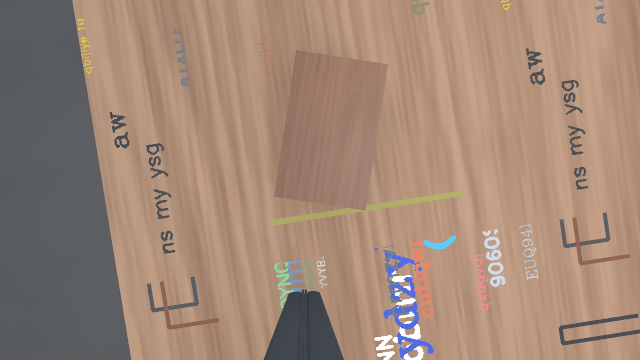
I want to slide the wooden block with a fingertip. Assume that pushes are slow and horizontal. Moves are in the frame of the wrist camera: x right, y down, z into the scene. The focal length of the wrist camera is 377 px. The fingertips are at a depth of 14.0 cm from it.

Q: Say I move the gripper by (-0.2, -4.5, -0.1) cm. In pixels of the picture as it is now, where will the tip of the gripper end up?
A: (300, 180)

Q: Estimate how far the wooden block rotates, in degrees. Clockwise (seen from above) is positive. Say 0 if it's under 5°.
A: 6
